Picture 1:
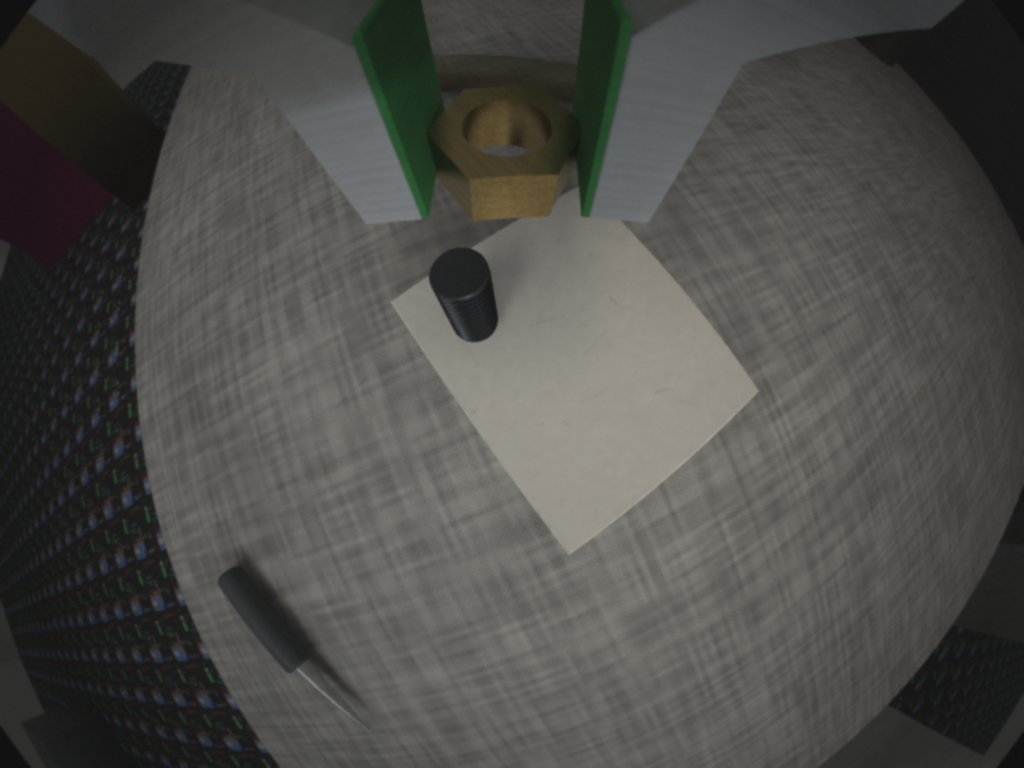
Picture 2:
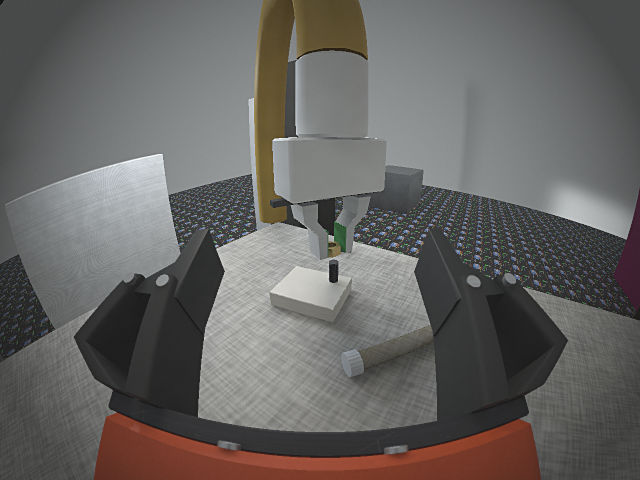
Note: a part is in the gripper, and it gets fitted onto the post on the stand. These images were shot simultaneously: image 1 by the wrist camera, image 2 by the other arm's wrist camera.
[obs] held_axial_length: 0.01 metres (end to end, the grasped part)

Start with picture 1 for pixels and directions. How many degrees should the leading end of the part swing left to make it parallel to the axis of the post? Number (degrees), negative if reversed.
-3
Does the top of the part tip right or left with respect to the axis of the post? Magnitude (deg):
right, 3 deg
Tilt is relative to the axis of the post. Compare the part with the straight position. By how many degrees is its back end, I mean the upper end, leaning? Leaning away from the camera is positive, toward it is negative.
-3°
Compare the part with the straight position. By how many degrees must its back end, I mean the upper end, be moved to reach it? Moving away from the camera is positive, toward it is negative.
+3°
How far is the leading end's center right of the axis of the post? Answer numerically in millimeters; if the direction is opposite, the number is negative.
11.0
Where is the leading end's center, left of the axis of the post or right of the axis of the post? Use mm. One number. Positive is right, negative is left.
11.0
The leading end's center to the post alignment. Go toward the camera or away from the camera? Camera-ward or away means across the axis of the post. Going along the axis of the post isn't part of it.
toward
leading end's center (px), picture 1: (505, 171)
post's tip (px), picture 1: (458, 272)
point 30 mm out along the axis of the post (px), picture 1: (421, 161)
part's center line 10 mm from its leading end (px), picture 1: (506, 126)
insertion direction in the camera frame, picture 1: [0.03, 0.19, 0.98]
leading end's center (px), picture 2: (331, 253)
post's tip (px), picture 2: (333, 261)
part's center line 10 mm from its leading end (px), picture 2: (330, 245)
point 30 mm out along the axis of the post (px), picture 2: (334, 238)
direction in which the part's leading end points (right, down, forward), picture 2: [0.09, 0.91, 0.41]
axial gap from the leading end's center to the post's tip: 17.6 mm
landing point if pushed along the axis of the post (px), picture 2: (331, 267)
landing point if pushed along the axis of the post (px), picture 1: (509, 231)
